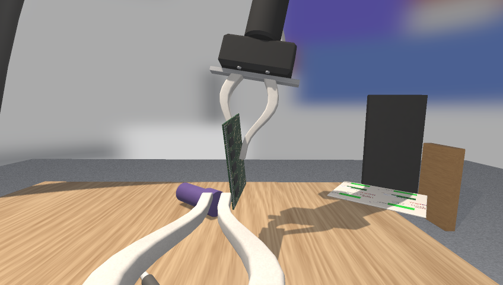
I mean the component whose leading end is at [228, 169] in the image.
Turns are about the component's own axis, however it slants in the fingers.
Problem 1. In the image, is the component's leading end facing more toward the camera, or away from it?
toward
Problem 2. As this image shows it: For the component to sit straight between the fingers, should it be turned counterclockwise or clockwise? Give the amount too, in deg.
clockwise, 13.5 deg
